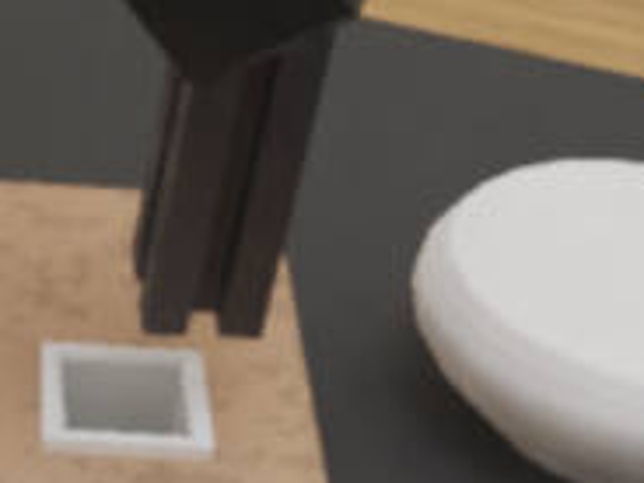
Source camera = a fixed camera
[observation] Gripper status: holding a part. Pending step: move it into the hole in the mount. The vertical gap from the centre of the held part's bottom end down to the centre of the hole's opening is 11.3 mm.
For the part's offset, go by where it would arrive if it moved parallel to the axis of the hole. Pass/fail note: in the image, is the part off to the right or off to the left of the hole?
Off to the right
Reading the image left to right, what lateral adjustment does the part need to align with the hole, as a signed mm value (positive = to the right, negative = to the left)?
-7.0 mm
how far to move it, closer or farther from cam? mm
closer, 7.1 mm
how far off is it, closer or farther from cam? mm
farther, 7.1 mm
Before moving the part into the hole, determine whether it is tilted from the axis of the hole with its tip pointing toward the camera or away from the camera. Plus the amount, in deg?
Away, 11 degrees
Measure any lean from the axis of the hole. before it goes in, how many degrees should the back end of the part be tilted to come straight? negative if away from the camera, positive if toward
-11°
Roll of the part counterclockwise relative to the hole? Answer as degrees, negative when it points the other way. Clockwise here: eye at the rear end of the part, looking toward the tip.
4
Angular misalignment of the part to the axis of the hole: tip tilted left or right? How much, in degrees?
Left, 3 degrees
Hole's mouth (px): [125, 393]
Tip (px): [195, 294]
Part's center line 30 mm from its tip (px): [235, 112]
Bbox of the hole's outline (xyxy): [61, 354, 191, 434]
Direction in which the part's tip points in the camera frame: [-0.14, 0.79, 0.60]
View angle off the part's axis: 47 degrees
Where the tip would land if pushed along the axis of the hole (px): [185, 369]
